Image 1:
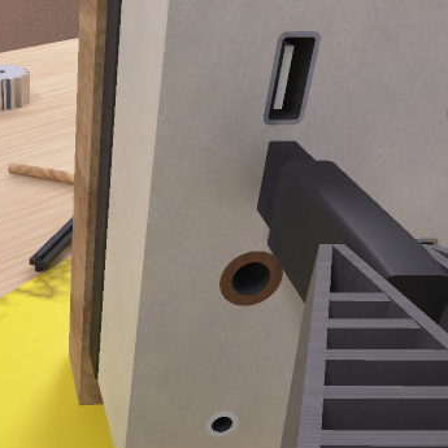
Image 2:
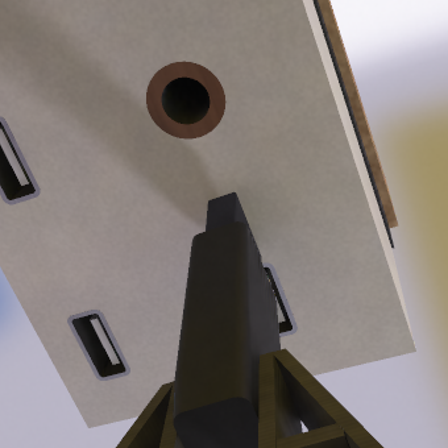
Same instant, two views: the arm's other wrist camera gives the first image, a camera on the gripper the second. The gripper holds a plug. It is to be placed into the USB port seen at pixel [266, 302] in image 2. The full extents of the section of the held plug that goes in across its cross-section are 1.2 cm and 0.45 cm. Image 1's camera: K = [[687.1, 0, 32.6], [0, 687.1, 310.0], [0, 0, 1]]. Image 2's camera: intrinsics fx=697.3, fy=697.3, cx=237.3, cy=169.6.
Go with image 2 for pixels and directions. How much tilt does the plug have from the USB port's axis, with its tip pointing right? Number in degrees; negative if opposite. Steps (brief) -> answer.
Tip at (235, 229)
30 mm back along its center line: (234, 351)
If it were straight, that would be at (210, 351)
The difference has a component of 23.2 px right
At about 8.87 px/mm, that's 23.2 / 8.87 = 2.6 mm
Its back end leans asin(2.6 / 30) = 5° that way, so its tip points left
Answer: -5

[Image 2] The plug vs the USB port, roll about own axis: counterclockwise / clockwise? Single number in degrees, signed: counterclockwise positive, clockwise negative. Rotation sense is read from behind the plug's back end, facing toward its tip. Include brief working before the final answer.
Across its tip, its midline runs from (221, 233) to (249, 224)
Matched to the USB port, that would run from (221, 233) to (249, 224)
So it's rolled about 0°
Answer: 0

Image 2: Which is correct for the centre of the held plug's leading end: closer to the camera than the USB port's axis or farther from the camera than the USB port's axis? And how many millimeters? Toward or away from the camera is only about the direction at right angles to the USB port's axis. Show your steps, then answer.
Image 2: tip at (235, 229), USB port at (266, 302)
Image 1: tip at (275, 176), USB port at (291, 79)
Let g be the gap along the axis, d the offset away from image 2's camera, and s the offset to the right in image 2
s ≈ -6.5 mm
In image 2 it looks -10.5 mm out along the axis: 0.55 g + 0.83 d + 0.04 s = -10.5
In image 1 it looks 13.0 mm across the axis (down is positive): -1.0 d + 0.08 s = 13.0
Solving: g = 1.8 mm, d = -13.5 mm
Answer: Closer, 13.5 mm
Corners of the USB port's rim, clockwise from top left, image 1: (283, 37), (316, 36), (298, 119), (267, 120)
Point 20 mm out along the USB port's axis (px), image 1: (350, 121)
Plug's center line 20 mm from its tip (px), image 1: (318, 228)
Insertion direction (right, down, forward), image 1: [-0.08, -0.55, 0.83]
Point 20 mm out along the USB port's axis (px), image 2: (259, 384)
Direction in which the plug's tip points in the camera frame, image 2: [0.00, -0.38, 0.92]
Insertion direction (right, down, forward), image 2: [0.09, -0.38, 0.92]
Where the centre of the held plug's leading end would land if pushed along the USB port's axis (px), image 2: (236, 223)
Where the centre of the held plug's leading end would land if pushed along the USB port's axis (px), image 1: (271, 171)

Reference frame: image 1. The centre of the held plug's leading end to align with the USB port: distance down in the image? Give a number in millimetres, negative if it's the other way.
-15.0

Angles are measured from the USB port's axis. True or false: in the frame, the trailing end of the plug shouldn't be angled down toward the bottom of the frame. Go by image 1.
False

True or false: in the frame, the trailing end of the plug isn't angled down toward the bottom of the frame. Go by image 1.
True
